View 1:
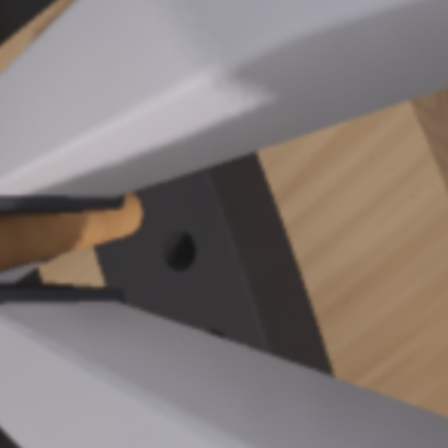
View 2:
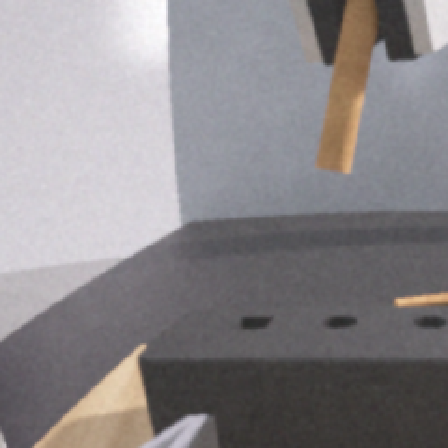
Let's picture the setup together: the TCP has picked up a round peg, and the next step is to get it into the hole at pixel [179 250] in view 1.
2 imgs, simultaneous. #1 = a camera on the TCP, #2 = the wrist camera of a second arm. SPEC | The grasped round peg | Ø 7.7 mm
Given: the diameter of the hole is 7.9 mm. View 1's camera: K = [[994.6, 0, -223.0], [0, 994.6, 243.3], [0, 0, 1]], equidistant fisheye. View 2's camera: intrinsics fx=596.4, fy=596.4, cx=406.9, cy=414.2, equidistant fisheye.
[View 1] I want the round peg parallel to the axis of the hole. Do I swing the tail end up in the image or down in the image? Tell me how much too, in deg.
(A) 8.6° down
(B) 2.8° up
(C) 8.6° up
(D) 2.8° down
C
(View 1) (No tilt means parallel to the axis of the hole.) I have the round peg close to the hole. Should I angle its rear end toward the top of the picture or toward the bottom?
Top
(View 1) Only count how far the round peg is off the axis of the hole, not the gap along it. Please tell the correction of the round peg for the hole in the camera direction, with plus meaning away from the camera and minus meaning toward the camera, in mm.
+10.2 mm
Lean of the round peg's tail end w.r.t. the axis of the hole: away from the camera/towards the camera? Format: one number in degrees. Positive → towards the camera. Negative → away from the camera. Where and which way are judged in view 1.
8.5
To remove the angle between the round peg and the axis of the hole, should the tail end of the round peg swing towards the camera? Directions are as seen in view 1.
no
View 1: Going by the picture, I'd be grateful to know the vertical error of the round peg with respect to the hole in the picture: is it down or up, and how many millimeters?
Up, 6.7 mm
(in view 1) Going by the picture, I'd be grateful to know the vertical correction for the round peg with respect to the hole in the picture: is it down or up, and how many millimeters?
Down, 6.7 mm
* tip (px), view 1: (120, 211)
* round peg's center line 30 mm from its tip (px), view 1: (15, 239)
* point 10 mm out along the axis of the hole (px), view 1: (149, 251)
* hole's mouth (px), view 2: (339, 321)
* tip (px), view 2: (332, 169)
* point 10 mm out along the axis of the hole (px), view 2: (336, 277)
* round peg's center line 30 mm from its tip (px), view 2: (357, 40)
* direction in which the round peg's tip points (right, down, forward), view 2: [-0.19, 0.89, 0.41]
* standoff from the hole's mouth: 31.9 mm
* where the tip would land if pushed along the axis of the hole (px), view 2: (338, 305)
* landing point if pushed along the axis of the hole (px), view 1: (223, 215)
